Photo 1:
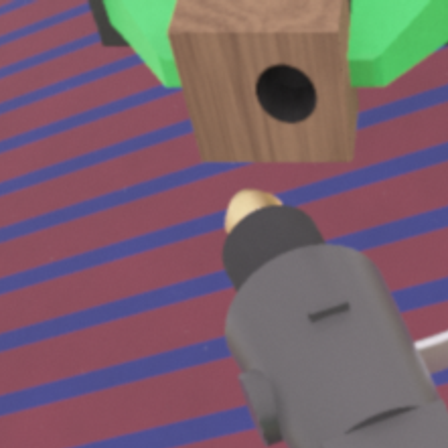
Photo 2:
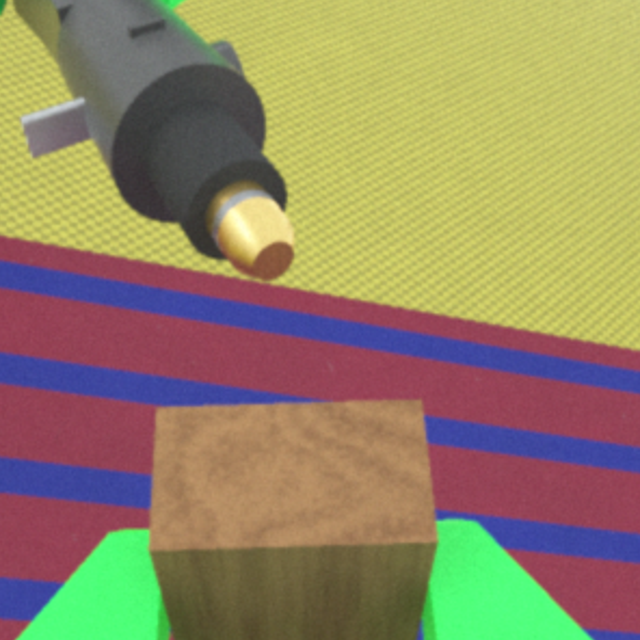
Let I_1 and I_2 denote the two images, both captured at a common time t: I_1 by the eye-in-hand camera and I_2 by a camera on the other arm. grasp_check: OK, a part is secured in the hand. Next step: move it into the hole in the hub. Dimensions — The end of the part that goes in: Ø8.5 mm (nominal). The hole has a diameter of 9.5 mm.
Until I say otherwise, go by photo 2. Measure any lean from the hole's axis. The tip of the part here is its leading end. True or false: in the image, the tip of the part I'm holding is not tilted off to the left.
True
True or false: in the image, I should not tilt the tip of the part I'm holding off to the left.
False
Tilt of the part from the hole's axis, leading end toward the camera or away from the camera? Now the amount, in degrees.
Toward, 2°
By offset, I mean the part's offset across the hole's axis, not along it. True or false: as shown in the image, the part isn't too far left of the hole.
True
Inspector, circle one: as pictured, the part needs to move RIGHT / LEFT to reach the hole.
Left
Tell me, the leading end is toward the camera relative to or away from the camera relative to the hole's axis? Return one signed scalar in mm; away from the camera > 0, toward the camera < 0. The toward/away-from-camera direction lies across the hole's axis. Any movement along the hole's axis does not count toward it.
-1.2
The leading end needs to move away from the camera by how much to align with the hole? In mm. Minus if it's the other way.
1.2
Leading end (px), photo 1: (248, 207)
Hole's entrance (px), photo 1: (286, 94)
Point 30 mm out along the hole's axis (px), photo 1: (264, 221)
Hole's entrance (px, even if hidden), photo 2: (257, 463)
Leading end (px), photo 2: (273, 261)
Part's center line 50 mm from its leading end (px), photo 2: (114, 44)
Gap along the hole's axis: 28.4 mm
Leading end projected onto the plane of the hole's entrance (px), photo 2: (277, 456)
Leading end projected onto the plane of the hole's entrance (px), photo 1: (271, 87)
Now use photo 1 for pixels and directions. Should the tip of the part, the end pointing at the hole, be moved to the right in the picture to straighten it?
Yes
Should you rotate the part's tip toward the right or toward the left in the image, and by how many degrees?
Toward the right, 24°
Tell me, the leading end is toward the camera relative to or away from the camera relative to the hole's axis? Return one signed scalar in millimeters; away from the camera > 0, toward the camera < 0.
-0.3
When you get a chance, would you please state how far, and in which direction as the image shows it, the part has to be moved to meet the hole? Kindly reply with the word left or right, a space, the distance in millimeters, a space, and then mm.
right 2.4 mm
